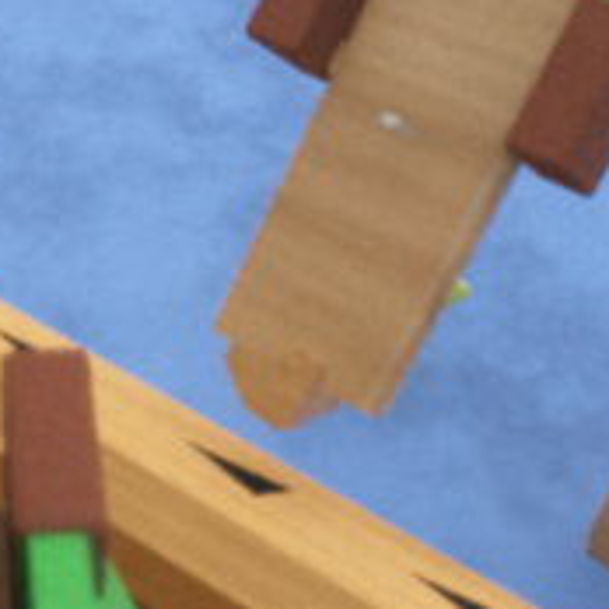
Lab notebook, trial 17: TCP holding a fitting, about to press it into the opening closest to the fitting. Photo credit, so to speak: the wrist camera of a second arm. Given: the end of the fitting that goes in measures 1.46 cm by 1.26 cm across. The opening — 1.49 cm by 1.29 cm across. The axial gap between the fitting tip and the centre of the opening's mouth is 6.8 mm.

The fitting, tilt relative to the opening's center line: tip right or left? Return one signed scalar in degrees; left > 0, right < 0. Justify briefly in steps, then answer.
Tip at x=270, y=422
50 mm back along its center line: x=478, y=16
If it were straight, that would be at x=478, y=16
The difference has a component of 0.0 px left
At about 9.41 px/mm, that's 0.0 / 9.41 = 0.0 mm
Its tail end leans asin(0.0 / 50) = 0° that way
So: 0

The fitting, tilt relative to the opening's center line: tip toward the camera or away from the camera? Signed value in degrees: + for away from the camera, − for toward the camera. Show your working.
If it were straight, the fitting would be seen about 81° from end-on
It's seen about 81° from end-on
Its tail end leans 81 - 81 = 0°
So: 0

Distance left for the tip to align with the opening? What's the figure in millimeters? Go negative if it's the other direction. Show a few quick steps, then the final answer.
Tip at x=270, y=422, opening at x=244, y=474
Gap along the axis ≈ 6.8 mm
Pushed straight in, it lands at x=244, y=474
Its miss has a component of 0.0 px left
Scale that way ≈ 8.93 px/mm
Offset = 0.0 / 8.93 = 0.0 mm
So: 0.0
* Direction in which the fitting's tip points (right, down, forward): [-0.42, 0.89, 0.15]
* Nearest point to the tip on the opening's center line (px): x=270, y=422
